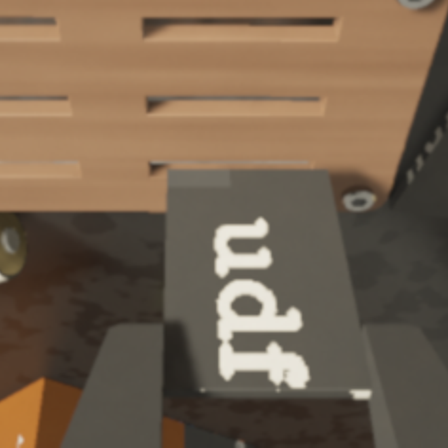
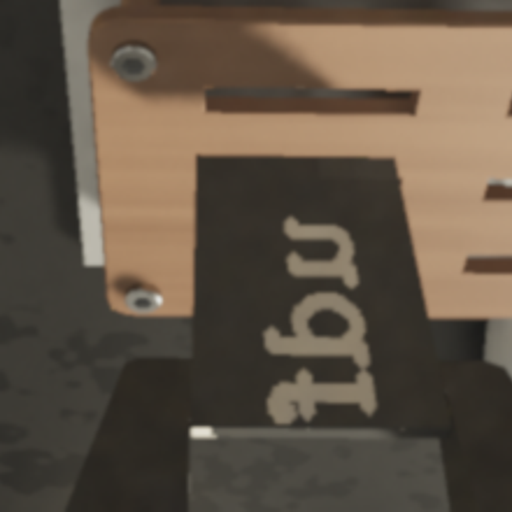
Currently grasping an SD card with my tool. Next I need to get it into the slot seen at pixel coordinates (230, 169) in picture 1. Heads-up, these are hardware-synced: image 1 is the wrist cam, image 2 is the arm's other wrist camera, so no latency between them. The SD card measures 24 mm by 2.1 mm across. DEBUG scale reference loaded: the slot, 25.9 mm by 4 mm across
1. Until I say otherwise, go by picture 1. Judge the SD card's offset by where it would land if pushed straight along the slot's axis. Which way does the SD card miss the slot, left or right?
right
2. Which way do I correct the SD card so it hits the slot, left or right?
left
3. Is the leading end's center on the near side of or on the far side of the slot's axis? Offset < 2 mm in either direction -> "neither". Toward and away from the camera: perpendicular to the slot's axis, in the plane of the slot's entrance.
near side
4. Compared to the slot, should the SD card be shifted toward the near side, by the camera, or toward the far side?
Toward the far side, 5 mm.
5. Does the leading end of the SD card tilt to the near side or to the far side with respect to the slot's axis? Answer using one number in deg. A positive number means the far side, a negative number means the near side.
3
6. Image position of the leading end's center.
(246,172)
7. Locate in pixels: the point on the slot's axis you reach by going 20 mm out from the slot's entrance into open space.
(237,289)
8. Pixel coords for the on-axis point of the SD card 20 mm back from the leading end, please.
(258,296)
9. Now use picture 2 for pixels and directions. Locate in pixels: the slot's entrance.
(311,101)
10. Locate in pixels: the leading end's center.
(294,160)
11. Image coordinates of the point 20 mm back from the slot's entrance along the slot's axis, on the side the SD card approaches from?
(330,235)
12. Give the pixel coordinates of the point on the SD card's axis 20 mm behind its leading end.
(309,312)
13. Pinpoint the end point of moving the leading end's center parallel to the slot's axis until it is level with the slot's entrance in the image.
(291,133)
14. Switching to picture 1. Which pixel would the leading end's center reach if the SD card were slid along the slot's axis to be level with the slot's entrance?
(244,148)
